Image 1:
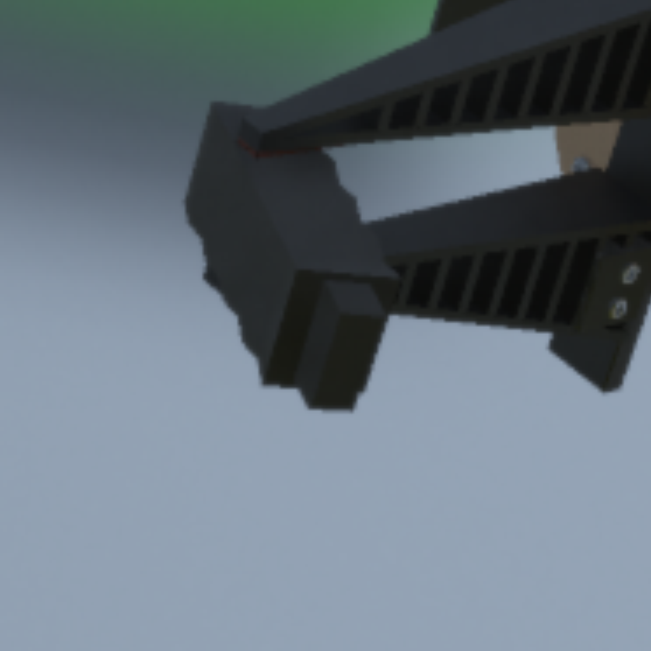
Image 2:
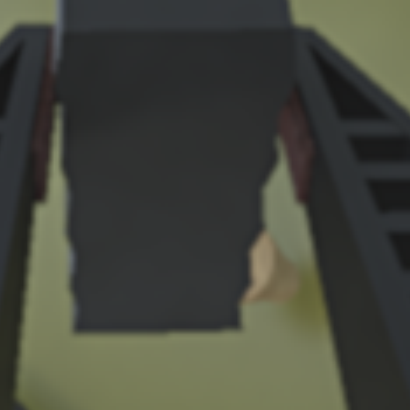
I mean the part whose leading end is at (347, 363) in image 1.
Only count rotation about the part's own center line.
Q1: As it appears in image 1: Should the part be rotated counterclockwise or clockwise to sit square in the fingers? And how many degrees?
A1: counterclockwise, 2 deg
